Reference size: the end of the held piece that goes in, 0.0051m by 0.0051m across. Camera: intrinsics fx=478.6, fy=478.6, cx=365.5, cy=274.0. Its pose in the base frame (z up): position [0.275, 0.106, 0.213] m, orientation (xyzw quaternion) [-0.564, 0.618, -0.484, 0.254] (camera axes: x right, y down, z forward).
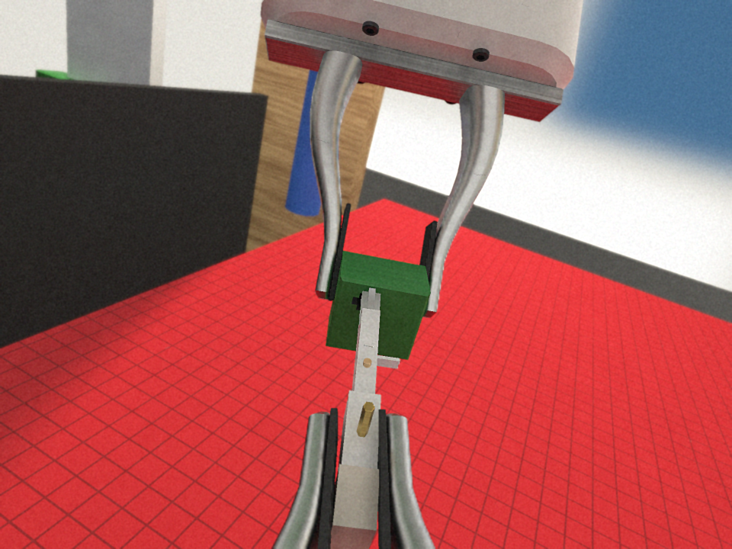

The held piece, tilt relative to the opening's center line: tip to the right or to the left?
right

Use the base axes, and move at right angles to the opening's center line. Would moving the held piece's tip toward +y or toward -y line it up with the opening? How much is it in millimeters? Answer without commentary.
2 mm +y

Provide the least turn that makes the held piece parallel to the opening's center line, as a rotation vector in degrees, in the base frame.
[3, 12, 1]

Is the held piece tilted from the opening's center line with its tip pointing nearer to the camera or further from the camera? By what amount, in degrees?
12 degrees nearer

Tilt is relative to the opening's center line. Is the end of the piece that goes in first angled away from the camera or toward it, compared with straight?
toward

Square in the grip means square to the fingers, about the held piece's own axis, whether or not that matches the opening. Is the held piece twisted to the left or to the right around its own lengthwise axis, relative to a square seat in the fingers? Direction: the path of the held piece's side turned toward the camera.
right

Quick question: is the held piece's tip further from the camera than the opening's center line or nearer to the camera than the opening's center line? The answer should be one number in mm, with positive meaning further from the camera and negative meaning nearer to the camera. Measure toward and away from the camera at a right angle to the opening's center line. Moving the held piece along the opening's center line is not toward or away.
-3

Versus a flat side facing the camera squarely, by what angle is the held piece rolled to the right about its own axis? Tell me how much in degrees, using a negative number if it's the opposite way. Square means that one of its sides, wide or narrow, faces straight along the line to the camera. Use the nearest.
5

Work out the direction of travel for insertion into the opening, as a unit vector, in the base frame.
[0.97, -0.22, 0.11]

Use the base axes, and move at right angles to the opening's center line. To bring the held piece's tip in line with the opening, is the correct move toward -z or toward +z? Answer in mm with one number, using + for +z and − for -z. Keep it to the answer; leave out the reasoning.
-4

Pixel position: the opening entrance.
[362, 302]

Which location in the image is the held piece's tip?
[371, 294]

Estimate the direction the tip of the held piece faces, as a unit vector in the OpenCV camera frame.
[0.07, -0.68, 0.73]

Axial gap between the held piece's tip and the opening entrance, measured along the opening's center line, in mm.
1 mm

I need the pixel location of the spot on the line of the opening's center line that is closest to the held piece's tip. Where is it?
[362, 303]

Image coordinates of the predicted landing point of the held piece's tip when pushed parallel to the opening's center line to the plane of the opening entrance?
[371, 293]

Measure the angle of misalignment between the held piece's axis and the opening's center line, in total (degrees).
13
